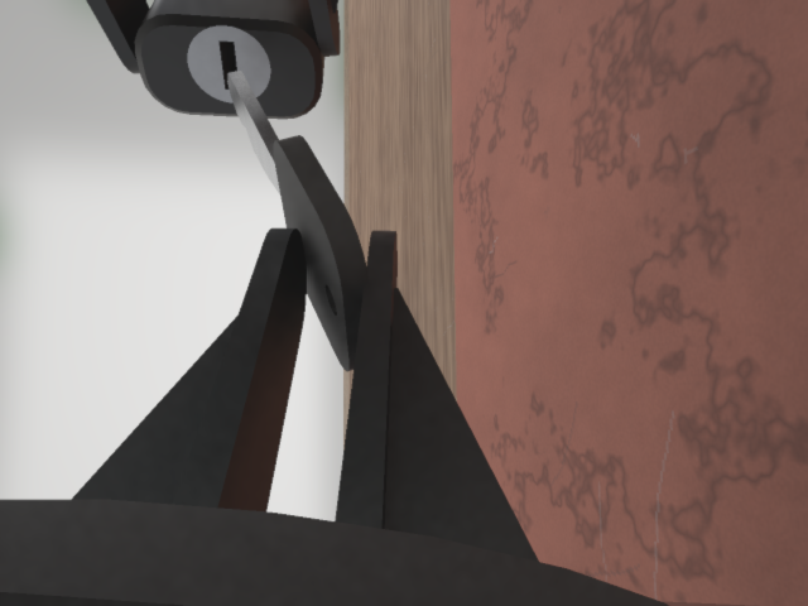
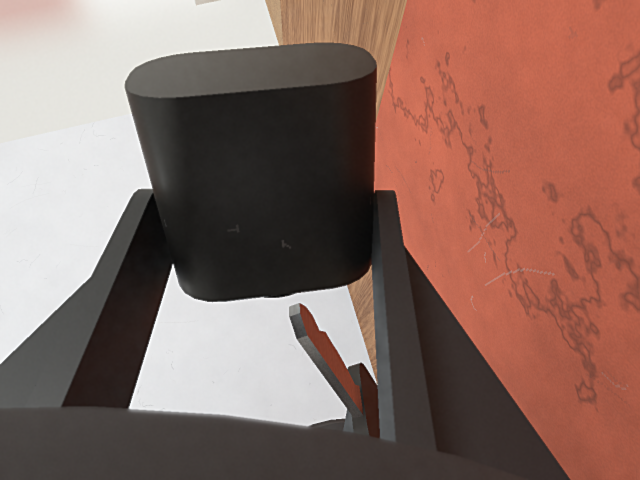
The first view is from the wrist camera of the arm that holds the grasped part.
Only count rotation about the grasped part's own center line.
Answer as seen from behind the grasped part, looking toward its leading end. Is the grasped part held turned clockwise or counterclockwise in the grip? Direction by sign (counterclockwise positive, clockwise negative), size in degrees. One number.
-0.6
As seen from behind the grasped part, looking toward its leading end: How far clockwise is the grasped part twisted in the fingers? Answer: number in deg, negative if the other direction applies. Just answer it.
+0.6
